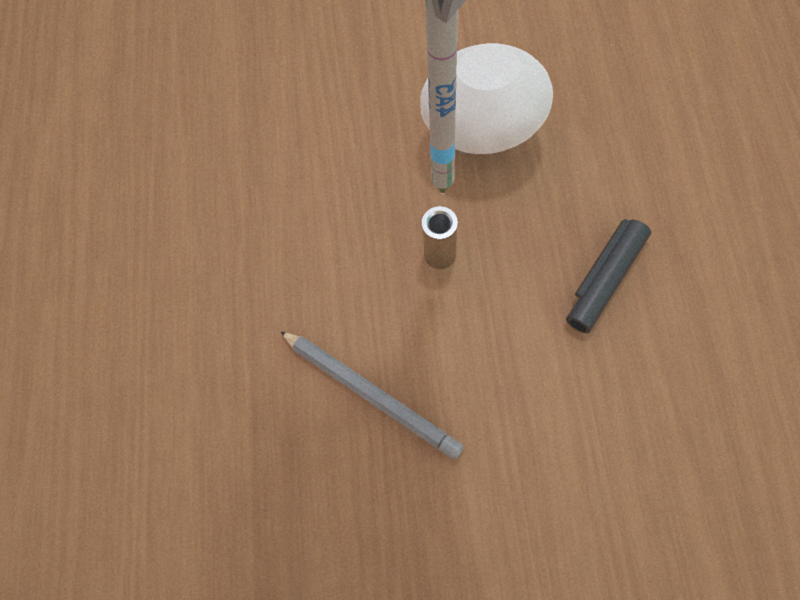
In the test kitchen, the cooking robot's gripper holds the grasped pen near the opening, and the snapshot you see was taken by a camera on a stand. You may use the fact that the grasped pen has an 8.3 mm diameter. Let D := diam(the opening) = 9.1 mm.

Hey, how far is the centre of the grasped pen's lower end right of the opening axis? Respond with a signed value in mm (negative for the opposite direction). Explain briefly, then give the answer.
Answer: Bottom at (443, 194), opening at (439, 222)
Gap along the axis ≈ 26.2 mm
Pushed straight in, it lands at (443, 225)
Its miss has a component of 3.6 px right
Scale that way ≈ 2.44 px/mm
Offset = 3.6 / 2.44 = 1.5 mm
So: 1.5

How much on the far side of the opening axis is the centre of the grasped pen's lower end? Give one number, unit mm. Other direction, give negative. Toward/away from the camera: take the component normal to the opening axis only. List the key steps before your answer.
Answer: Bottom at (443, 194), opening at (439, 222)
Gap along the axis ≈ 26.2 mm
Pushed straight in, it lands at (443, 225)
Its miss has a component of 2.8 px closer to the camera
Scale that way ≈ 2.2 px/mm
Offset = 2.8 / 2.2 = 1.3 mm
So: -1.3
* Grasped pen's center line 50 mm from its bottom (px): (442, 116)
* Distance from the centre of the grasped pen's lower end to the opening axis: 1.9 mm
